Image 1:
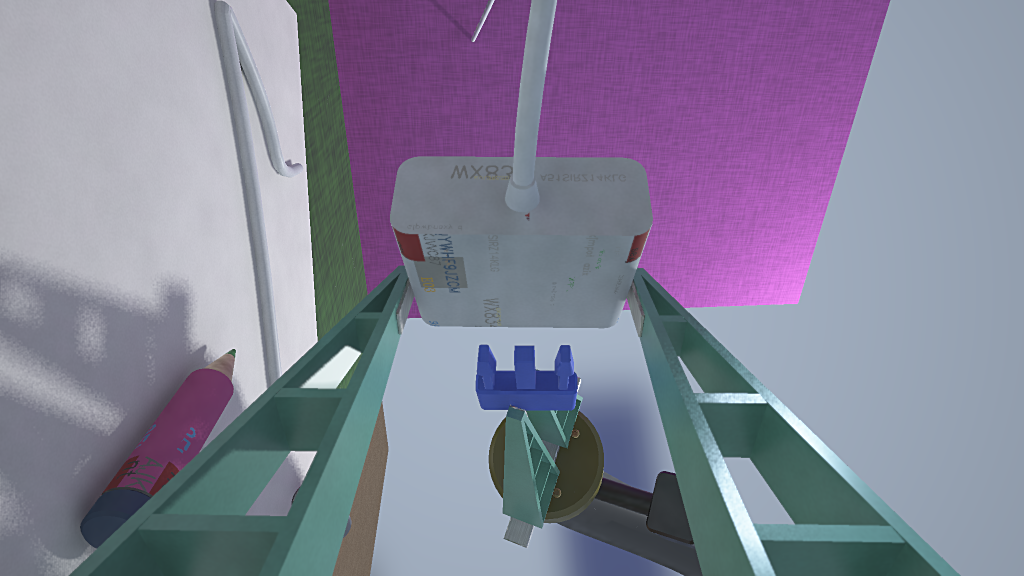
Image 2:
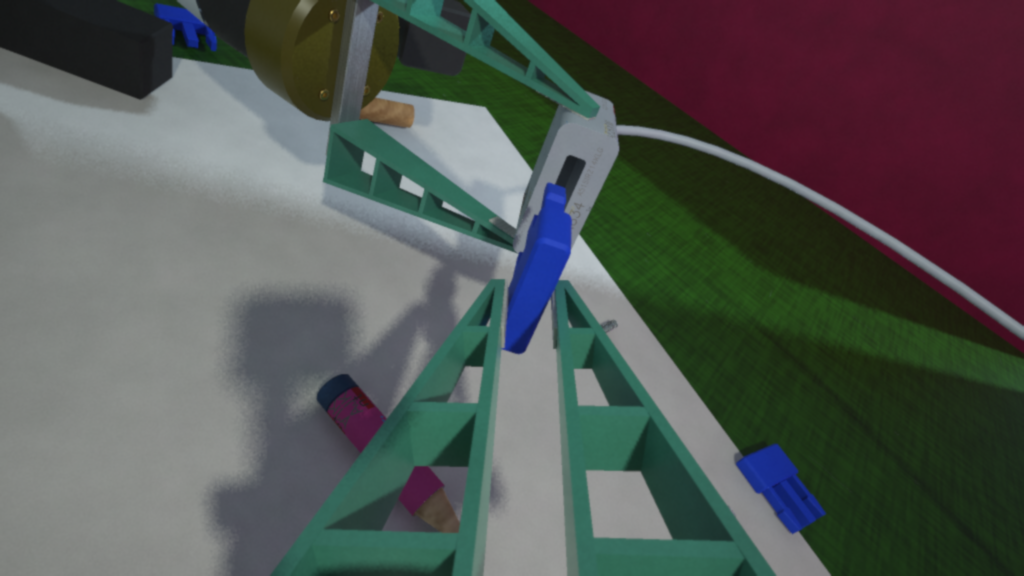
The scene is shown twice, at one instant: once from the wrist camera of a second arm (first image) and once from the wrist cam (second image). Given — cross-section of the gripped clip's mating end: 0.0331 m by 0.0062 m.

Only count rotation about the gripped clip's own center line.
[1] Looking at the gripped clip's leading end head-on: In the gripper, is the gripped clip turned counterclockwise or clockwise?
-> Counterclockwise

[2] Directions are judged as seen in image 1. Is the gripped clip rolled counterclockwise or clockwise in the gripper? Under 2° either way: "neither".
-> Counterclockwise
